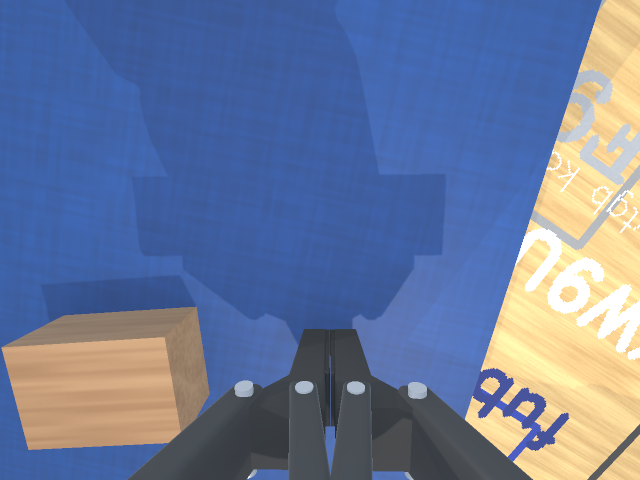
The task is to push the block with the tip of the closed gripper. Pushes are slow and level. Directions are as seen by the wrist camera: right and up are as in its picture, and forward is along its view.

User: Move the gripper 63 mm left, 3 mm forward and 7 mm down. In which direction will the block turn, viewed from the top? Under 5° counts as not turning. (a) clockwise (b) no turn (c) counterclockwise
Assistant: b
